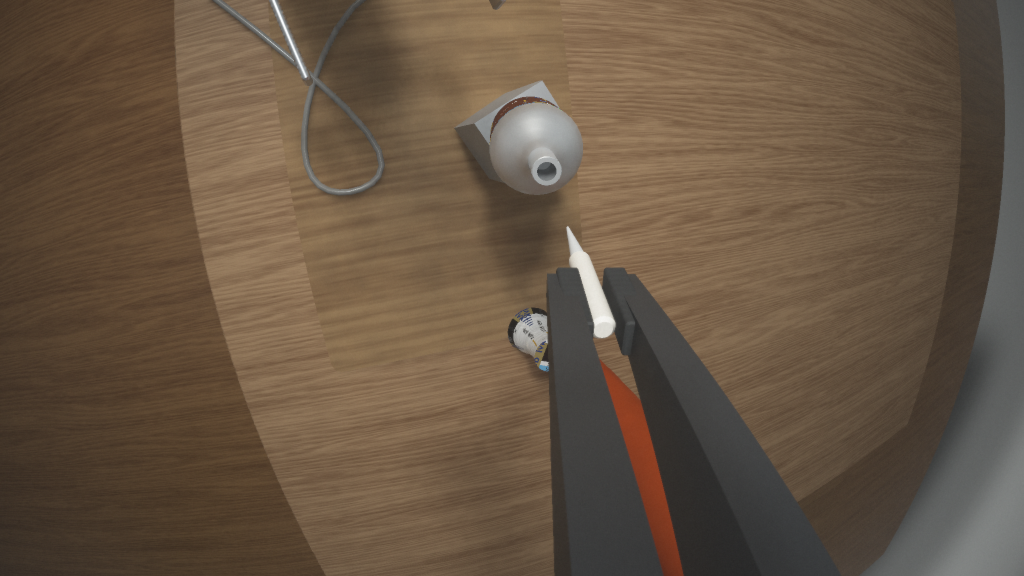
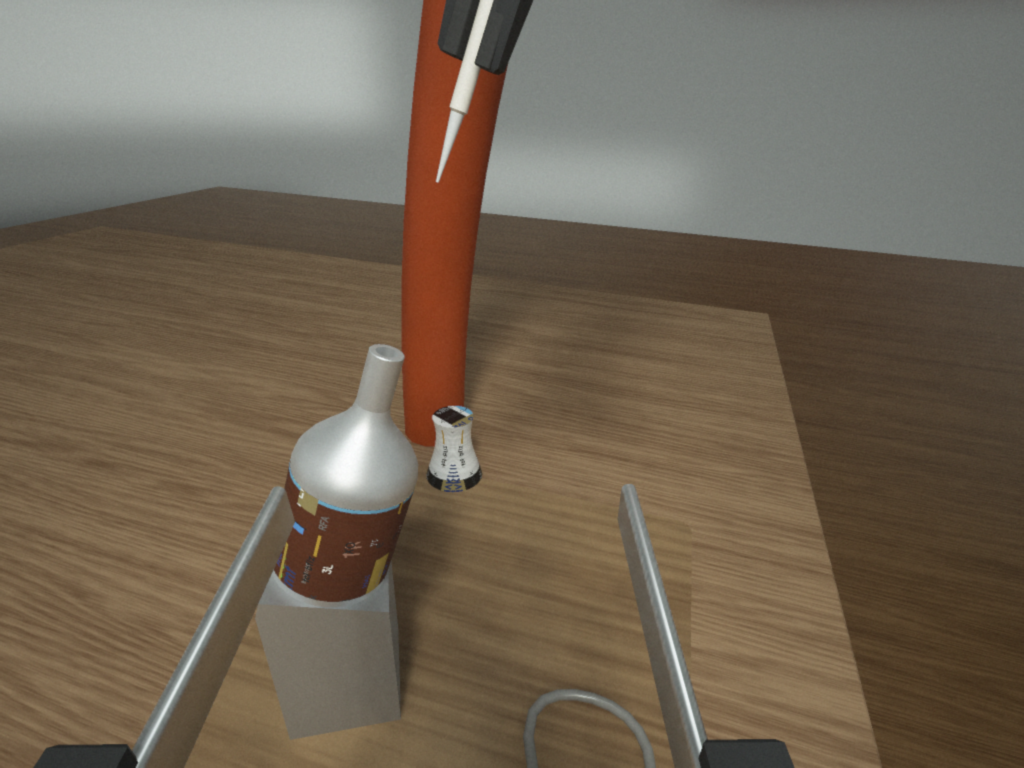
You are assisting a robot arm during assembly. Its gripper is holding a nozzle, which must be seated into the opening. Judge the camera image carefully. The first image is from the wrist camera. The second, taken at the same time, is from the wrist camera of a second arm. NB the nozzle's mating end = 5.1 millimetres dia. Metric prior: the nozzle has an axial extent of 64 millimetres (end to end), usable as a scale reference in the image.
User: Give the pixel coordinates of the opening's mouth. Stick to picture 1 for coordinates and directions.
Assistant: (546, 171)
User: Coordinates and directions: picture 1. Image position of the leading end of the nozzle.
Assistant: (567, 227)
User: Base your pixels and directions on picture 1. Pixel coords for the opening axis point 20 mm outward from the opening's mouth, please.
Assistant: (551, 181)
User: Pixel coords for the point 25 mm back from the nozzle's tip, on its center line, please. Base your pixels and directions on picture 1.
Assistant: (578, 258)
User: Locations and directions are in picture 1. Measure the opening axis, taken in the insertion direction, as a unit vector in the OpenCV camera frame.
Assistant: [-0.03, -0.46, 0.89]
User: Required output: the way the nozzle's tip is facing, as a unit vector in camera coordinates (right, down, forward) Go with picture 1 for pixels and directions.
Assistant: [-0.03, -0.50, 0.86]
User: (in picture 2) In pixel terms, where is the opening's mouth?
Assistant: (387, 352)
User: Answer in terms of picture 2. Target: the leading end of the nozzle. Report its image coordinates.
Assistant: (437, 182)
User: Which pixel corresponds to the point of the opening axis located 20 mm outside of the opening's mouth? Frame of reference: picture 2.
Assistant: (398, 310)
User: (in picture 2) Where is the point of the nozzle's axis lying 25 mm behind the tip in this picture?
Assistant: (457, 115)
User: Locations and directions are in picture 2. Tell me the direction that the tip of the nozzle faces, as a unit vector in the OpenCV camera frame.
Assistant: [-0.34, 0.87, 0.36]
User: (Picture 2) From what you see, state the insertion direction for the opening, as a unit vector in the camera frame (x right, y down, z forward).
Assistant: [-0.33, 0.86, 0.40]
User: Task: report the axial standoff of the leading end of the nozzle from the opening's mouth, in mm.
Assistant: 74.4
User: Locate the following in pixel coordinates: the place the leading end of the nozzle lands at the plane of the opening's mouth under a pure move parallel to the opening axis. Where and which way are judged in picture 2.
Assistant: (391, 350)
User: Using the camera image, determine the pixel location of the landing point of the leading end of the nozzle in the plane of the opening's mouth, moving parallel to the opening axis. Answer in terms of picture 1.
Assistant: (546, 178)
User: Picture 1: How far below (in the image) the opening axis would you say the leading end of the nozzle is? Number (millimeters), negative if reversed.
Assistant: 3.5
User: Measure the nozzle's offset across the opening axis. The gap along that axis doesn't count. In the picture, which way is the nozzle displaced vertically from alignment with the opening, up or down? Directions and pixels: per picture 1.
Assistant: Down
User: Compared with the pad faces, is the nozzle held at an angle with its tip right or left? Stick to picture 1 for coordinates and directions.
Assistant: left
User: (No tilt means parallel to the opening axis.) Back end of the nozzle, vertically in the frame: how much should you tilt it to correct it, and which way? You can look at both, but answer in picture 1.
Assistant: 3°, up
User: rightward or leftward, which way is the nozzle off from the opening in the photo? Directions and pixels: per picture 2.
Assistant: rightward
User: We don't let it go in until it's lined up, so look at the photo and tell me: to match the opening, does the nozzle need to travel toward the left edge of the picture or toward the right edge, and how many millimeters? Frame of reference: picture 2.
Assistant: Toward the left edge, 1.6 mm
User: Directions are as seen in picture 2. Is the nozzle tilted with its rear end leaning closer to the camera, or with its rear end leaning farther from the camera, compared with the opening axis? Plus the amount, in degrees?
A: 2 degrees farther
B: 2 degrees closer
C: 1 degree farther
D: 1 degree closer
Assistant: A
